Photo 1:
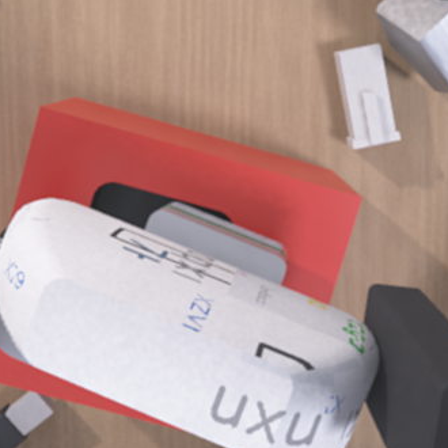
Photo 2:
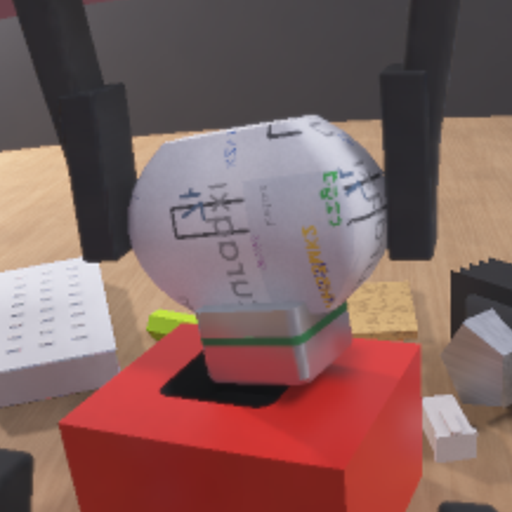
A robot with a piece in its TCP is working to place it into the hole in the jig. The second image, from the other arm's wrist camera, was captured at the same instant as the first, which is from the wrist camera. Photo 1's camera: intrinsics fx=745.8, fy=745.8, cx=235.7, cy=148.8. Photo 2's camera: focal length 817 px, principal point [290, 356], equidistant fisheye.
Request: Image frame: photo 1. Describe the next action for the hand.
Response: Swing the piece's tail end 7° right and 4° to the far side, pivoting on its tip. Roll it 5° counterclockwise, as seen from its tail end. Shift the piece 11.5 mm left. Then guide it straight in.

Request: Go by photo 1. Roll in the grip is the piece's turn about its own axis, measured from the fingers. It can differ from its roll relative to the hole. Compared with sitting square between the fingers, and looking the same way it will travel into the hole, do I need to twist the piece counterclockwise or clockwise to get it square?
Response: counterclockwise

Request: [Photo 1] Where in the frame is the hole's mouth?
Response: [149, 265]

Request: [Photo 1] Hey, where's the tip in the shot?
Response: [206, 282]

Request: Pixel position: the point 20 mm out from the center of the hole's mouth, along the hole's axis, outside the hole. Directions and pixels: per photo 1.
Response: [139, 297]

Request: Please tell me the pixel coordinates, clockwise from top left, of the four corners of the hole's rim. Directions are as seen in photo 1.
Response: [97, 176], [239, 216], [199, 350], [60, 314]

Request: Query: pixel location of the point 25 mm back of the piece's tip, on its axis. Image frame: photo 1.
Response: [187, 313]

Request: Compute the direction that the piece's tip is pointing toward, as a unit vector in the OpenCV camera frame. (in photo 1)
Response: [0.08, -0.02, 1.00]

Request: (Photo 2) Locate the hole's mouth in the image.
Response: [237, 373]

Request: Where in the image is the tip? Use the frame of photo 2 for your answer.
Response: [283, 362]

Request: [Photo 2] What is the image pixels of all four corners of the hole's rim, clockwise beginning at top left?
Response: [152, 394], [211, 342], [318, 353], [269, 410]

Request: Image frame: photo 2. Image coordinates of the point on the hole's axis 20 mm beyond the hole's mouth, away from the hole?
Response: [227, 291]

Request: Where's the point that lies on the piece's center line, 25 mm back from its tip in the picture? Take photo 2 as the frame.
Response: [261, 254]

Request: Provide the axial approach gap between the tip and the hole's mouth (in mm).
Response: 3.6

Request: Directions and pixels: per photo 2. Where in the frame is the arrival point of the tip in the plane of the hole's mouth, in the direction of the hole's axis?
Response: [285, 377]

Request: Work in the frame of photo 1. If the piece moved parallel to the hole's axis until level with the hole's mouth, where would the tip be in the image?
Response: [206, 276]

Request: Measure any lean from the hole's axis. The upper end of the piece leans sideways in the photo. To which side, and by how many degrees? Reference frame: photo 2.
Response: Left, 5°

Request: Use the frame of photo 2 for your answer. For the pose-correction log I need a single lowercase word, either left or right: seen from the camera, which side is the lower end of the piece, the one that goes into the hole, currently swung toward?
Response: right
